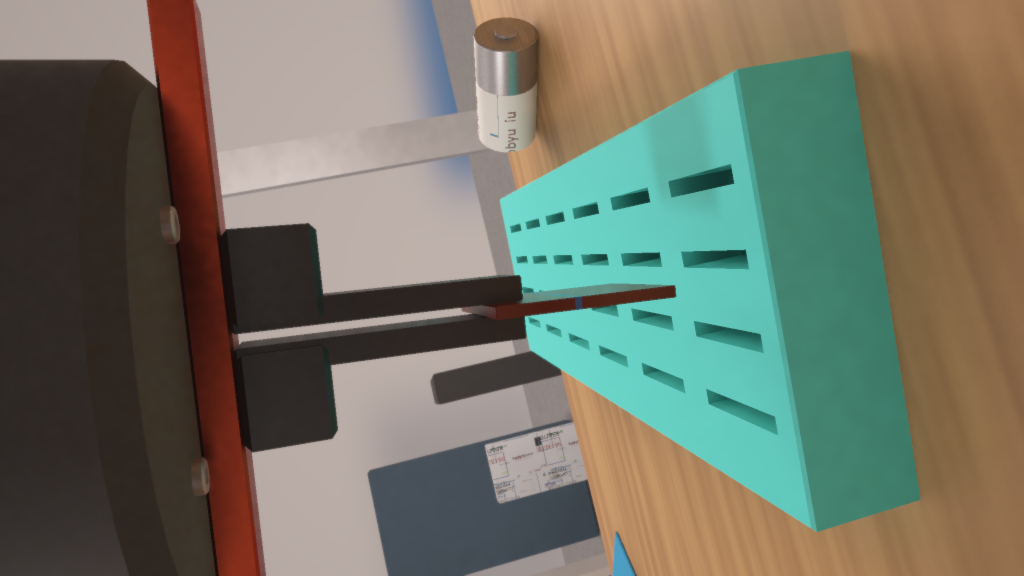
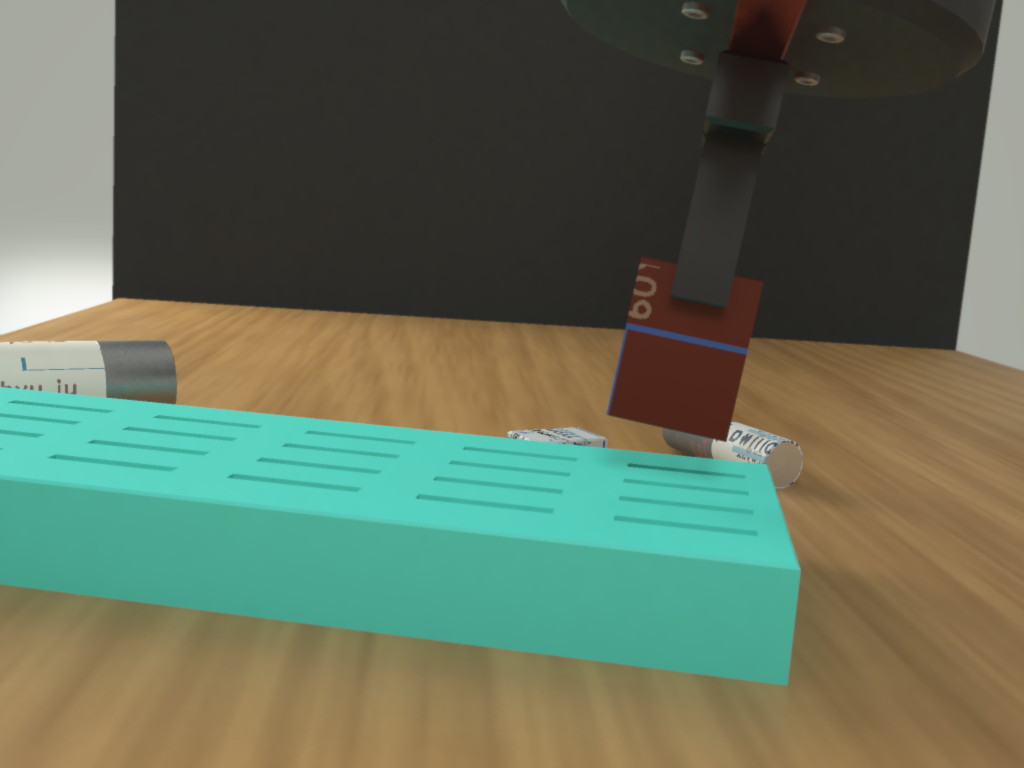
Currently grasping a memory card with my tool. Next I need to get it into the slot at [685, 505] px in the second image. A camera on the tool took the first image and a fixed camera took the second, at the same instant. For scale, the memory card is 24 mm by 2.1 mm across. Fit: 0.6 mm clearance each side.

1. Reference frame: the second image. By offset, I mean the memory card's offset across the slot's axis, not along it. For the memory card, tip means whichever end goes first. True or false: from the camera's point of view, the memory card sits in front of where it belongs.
False
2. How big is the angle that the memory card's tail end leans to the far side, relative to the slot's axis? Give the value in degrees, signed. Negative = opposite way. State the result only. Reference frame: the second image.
6
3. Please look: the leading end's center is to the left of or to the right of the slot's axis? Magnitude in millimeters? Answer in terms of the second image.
Left, 5 mm
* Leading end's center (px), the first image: (642,289)
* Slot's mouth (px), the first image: (725,335)
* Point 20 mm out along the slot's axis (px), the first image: (623,360)
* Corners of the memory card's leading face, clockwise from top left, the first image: (613,283), (676,285), (677,297), (614,293)
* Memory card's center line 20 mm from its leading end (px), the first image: (542,301)
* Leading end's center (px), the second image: (665,428)
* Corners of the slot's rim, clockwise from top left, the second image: (619,495), (753,510), (754,514), (618,500)
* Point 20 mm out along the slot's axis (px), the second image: (695,401)
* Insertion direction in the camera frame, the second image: [-0.07, 0.98, 0.16]
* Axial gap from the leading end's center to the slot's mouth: 12 mm
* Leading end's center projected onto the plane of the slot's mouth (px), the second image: (660,488)
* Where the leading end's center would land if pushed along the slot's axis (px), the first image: (702,276)
